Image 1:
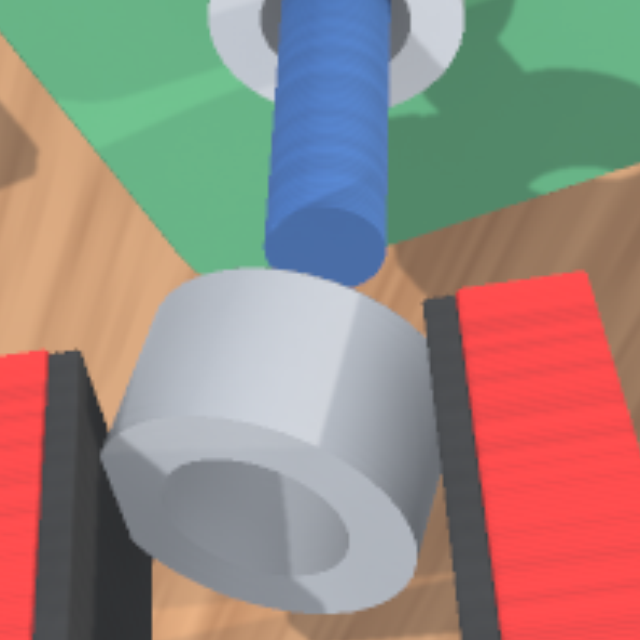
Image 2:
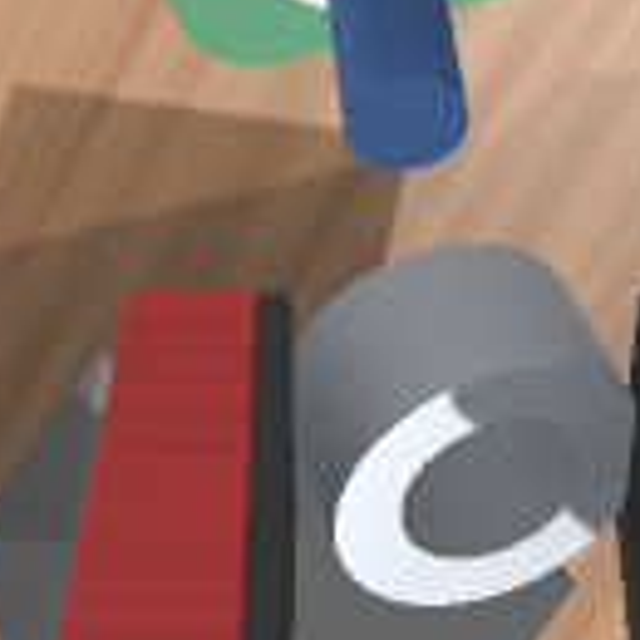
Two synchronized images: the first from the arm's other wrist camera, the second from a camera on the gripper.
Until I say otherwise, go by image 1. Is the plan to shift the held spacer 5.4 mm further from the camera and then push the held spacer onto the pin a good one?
No. Swing the held spacer's back end 12.7 degrees to the right and 4.8 degrees nearer to the camera, pivoting on its leading end. Then make that move, and push it straight on.

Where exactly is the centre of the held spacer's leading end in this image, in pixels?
[303, 368]

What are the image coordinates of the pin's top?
[324, 250]

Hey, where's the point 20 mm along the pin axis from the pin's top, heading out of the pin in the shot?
[313, 503]

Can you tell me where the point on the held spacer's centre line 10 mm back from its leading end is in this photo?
[256, 512]

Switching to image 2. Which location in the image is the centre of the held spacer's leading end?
[428, 359]

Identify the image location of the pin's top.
[406, 123]

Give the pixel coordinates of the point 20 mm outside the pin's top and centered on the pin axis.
[444, 365]

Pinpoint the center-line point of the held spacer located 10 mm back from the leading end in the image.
[490, 483]

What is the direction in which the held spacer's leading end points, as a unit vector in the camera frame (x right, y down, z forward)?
[-0.32, -0.58, 0.75]

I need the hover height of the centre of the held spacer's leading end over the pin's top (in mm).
14.6 mm

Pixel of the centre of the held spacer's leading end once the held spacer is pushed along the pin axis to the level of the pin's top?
[402, 189]

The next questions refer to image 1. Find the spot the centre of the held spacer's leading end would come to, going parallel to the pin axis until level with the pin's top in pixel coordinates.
[313, 189]
